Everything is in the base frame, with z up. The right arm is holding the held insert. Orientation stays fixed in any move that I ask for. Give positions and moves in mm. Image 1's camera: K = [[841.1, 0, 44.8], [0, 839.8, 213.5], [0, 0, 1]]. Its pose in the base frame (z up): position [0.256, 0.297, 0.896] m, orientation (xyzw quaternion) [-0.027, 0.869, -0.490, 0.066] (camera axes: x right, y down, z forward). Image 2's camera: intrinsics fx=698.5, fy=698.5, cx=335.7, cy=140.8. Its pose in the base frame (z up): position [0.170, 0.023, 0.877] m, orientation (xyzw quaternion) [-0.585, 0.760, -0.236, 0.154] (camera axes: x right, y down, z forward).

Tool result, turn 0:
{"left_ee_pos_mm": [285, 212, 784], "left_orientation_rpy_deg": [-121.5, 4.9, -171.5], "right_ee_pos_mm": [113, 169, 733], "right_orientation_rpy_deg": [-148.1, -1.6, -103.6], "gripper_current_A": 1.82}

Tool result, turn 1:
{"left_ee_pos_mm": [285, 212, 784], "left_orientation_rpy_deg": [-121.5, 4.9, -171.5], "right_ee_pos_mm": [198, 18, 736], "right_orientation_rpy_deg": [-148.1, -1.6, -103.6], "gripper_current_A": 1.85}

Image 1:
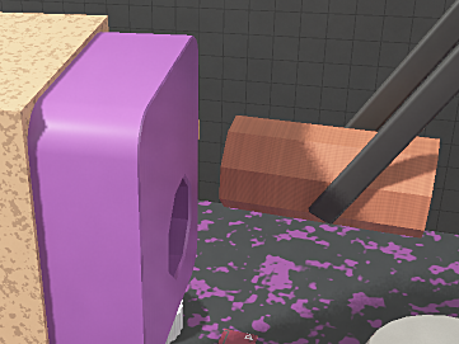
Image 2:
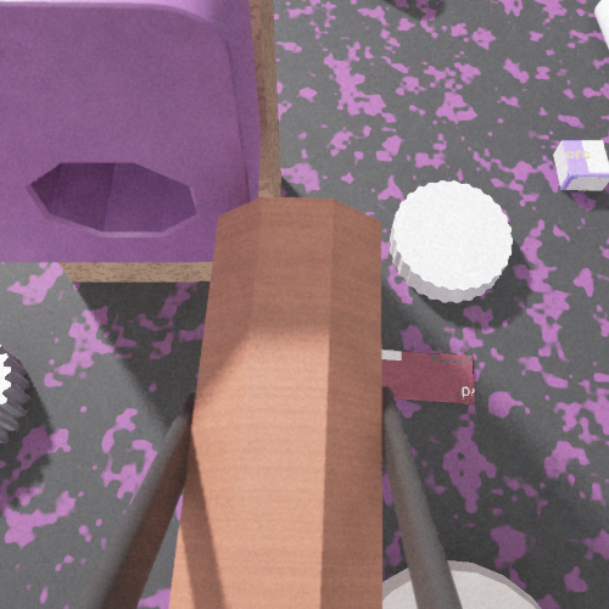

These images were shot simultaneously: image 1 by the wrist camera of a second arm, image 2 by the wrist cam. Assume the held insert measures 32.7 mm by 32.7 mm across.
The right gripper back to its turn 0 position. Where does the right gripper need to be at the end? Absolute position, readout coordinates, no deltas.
[113, 169, 733]
